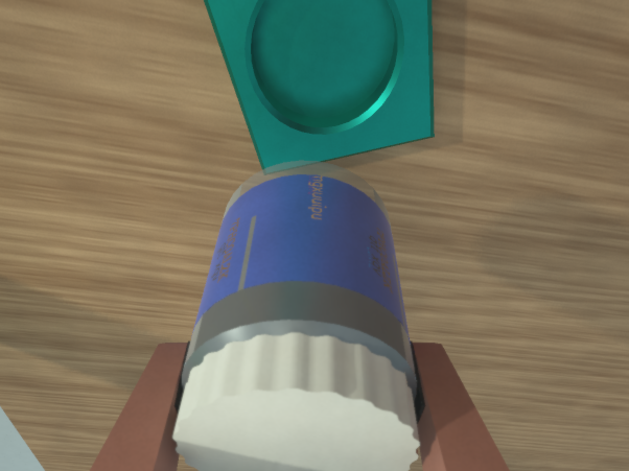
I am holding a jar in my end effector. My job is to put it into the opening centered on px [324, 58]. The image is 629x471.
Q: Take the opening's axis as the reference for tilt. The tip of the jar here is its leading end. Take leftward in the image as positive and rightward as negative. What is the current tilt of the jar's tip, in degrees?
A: -2°
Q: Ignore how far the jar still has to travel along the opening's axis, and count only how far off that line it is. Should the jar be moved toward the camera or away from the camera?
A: toward the camera
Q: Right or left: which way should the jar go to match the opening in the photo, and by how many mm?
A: Right, 8.8 mm
